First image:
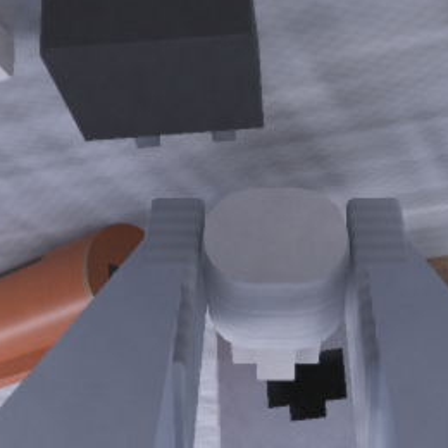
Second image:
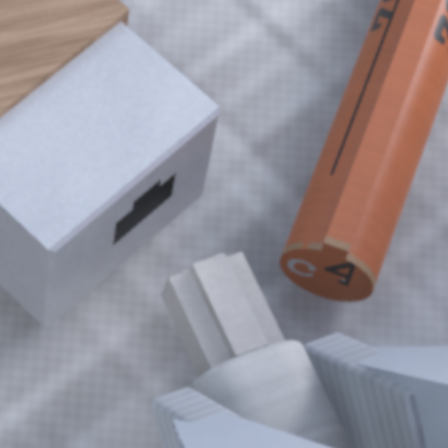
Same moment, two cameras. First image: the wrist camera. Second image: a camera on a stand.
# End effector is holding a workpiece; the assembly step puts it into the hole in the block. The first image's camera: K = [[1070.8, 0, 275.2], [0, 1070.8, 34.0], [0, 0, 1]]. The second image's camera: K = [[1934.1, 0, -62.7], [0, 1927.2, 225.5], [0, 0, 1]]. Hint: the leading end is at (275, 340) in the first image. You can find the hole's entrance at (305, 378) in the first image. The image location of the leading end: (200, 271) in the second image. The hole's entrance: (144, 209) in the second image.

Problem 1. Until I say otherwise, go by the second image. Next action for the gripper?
Tilt the workpiece's rear end 21° toward the top of the picture and 3° to the far side, pivoting on its leading end. Roll it 3° counterclockwise, as seen from its rear end. Shift the workpiece 1.2 mm toward the top of the picture and 3.2 mm to the near side. Then guide it straight in.
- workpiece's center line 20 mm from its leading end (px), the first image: (275, 288)
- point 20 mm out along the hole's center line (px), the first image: (255, 355)
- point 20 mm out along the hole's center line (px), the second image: (245, 301)
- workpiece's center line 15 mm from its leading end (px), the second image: (244, 364)
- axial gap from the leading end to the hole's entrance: 11.6 mm
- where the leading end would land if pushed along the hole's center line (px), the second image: (143, 219)
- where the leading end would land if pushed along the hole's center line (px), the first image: (302, 354)

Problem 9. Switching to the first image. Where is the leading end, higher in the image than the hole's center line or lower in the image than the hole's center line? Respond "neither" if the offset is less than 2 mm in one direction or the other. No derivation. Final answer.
higher
